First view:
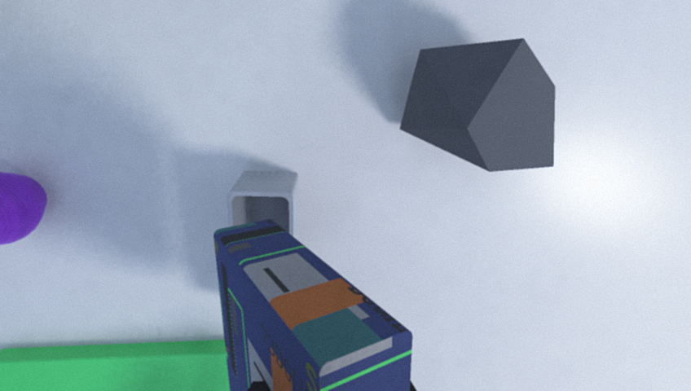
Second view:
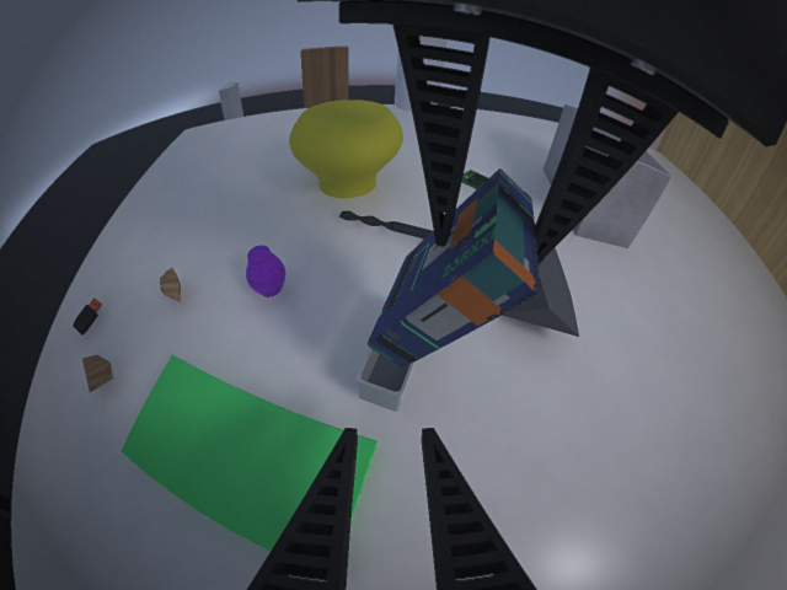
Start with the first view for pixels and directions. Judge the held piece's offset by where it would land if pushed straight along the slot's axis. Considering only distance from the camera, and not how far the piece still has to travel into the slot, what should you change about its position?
Move it farther from the camera
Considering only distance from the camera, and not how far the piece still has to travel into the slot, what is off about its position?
It is too close to the camera
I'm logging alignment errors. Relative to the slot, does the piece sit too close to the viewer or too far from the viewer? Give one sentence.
It sits too close to the viewer.
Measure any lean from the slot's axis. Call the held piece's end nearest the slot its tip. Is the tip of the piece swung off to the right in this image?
No.
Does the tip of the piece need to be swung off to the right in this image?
Yes.
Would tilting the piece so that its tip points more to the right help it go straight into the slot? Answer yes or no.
yes
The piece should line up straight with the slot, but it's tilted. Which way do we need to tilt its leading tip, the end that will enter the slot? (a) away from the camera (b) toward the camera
b
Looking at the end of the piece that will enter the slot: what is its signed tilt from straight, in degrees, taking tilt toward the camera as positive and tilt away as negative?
-13.6°
